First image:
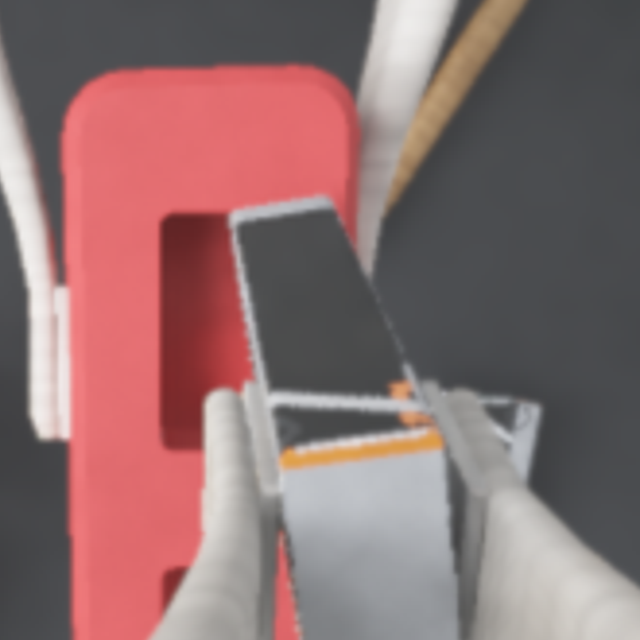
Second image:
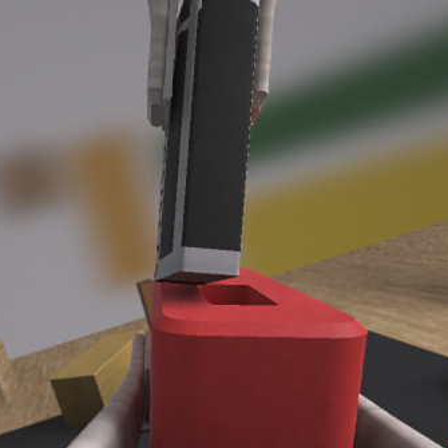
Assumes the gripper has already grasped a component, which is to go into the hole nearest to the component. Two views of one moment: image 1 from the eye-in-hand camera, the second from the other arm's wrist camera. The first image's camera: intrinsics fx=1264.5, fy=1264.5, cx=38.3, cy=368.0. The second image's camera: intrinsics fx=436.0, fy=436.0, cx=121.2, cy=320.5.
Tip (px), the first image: (294, 315)
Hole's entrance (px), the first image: (213, 333)
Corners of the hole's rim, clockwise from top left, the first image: (158, 212), (269, 209), (266, 450), (159, 452)
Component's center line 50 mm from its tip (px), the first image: (365, 564)
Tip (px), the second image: (190, 279)
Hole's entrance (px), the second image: (231, 293)
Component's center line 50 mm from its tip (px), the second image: (209, 28)
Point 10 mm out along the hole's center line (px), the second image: (234, 243)
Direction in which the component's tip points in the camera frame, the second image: [-0.07, 1.00, 0.01]
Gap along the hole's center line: 0.0030 m
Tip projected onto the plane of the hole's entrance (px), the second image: (190, 294)
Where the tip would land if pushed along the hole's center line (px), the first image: (290, 310)

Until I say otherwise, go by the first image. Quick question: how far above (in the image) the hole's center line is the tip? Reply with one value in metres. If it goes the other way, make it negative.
+0.0027

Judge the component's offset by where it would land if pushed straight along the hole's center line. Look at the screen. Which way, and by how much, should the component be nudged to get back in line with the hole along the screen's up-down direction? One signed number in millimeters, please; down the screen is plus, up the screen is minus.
+2.7 mm

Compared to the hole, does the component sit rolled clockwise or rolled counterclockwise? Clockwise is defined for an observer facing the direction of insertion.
Counterclockwise

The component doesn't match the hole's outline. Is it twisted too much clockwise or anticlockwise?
anticlockwise

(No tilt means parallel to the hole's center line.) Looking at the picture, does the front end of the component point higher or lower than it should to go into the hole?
higher

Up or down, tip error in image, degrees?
Up 12°

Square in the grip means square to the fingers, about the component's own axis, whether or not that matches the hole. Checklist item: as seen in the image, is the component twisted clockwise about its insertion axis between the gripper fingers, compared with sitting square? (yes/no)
No

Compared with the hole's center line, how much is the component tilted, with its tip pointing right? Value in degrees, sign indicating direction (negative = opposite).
+3

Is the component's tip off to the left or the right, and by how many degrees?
The right, 3°
